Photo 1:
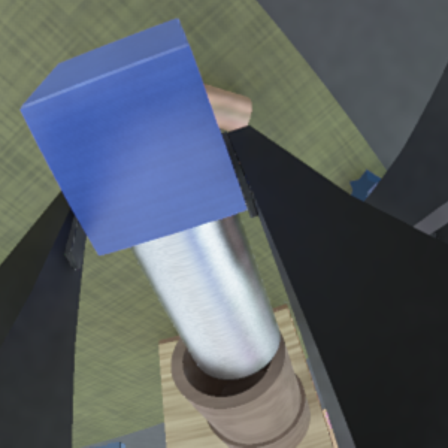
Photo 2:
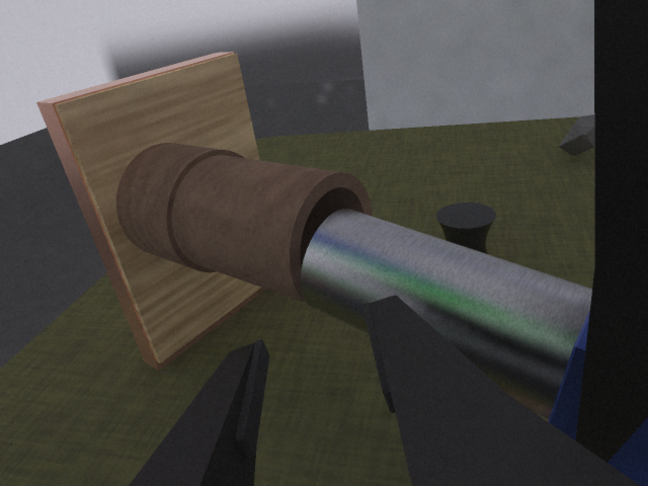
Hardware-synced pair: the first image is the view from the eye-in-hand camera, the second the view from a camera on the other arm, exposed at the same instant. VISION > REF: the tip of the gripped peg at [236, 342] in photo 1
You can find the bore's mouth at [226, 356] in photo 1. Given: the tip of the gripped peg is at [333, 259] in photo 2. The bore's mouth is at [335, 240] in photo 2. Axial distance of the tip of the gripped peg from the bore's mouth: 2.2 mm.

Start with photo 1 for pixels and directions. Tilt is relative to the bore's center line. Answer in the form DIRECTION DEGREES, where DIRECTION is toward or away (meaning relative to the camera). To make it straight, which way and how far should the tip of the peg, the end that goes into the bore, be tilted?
away 7

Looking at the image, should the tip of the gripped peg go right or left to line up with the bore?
Left

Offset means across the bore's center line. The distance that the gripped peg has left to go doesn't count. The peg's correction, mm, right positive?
-5.3 mm

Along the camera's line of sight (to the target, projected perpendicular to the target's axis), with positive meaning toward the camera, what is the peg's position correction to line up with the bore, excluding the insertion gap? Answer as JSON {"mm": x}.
{"mm": 2.3}

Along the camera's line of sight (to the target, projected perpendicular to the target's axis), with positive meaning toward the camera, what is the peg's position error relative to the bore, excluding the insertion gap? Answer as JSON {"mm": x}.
{"mm": -2.3}

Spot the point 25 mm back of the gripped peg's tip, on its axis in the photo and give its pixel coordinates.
[216, 300]

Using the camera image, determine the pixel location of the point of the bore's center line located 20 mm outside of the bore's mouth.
[212, 331]

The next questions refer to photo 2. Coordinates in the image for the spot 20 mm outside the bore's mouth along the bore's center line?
[391, 254]

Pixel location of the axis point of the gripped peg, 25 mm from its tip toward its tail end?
[407, 288]

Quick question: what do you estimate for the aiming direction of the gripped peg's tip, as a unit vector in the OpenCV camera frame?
[-0.80, -0.31, 0.51]

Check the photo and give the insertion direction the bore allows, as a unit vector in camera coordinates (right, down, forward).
[-0.78, -0.20, 0.59]

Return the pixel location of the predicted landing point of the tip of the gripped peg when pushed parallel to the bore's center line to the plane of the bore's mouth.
[327, 257]

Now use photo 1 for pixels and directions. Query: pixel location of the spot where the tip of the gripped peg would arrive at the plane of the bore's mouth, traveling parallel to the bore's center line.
[237, 344]
